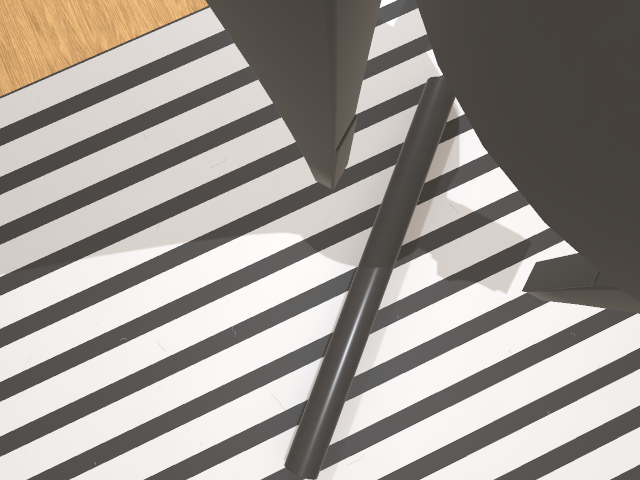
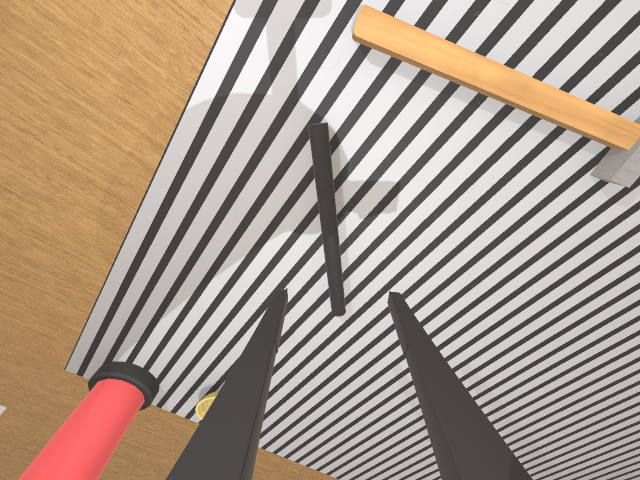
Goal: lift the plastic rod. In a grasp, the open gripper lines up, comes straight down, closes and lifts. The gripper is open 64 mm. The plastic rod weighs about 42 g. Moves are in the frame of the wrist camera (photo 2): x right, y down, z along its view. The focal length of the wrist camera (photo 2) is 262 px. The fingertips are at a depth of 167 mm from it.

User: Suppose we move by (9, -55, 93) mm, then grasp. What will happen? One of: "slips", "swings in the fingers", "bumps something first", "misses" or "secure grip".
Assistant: secure grip

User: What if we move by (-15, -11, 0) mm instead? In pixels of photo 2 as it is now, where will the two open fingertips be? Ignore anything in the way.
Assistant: (263, 276) and (364, 279)

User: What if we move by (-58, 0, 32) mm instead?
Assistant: (216, 285) and (300, 287)

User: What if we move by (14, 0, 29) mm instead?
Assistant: (311, 286) and (396, 288)

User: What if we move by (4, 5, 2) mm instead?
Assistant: (293, 301) and (393, 303)
